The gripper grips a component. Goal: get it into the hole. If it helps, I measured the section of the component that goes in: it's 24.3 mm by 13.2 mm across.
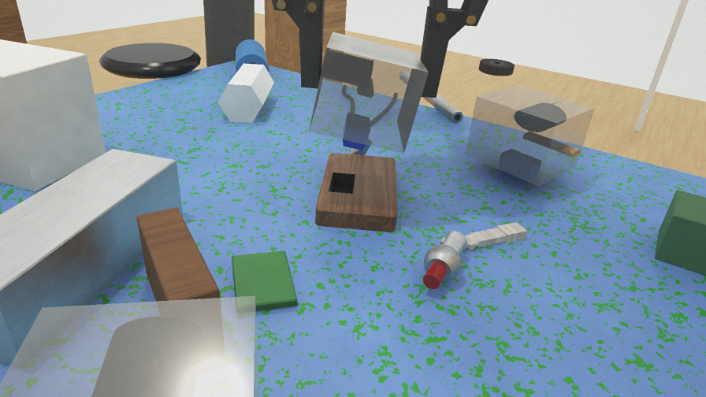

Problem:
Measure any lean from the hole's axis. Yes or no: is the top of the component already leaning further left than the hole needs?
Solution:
no
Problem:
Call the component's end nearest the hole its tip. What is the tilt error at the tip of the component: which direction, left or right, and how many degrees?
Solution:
Left, 10°
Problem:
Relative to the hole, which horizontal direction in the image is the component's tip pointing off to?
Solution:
Left
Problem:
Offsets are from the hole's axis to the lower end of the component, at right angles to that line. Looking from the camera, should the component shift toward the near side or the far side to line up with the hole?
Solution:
Far side
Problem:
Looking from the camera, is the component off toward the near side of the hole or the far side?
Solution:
Near side
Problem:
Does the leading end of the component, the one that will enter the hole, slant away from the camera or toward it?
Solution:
toward
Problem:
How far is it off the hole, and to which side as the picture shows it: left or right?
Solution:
4.8 mm to the right
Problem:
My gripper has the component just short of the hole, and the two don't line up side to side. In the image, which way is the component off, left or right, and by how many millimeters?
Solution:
Right, 4.8 mm
